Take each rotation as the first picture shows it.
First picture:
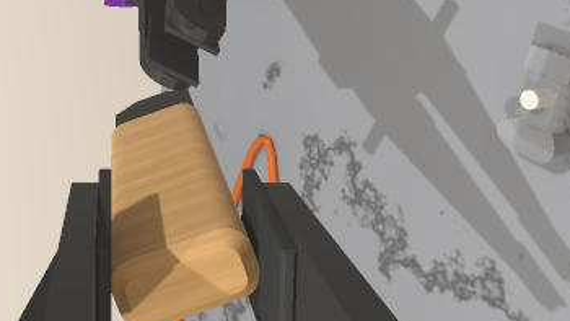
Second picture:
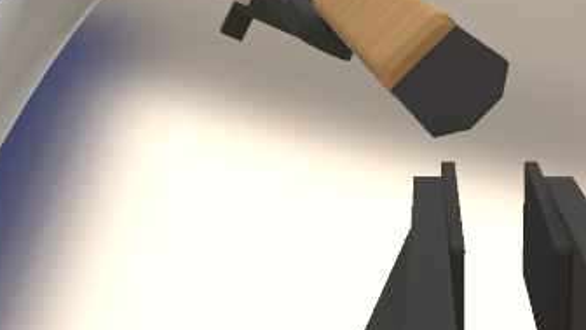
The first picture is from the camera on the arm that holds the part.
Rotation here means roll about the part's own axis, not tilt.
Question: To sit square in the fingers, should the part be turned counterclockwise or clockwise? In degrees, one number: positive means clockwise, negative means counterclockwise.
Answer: 20
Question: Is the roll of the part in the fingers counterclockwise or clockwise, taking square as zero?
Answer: Counterclockwise
